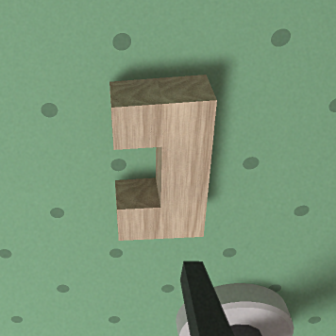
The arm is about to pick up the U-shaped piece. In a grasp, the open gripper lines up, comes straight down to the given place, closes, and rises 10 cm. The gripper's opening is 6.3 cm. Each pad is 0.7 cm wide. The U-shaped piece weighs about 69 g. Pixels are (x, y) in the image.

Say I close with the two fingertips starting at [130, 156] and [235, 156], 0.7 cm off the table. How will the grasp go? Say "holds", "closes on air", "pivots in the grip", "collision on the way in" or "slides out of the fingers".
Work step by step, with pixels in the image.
Way in: clear.
The fingers overlap it by 2.1 cm from their tips.
Width at the pads: 2.7 cm
Once gripped, the pads press on it head-on.
Weight: about 69 g
Center of mass: [165, 163], 0.8 cm horizontally from the middle of where it's gripped
The pads can hold that.
Answer: holds
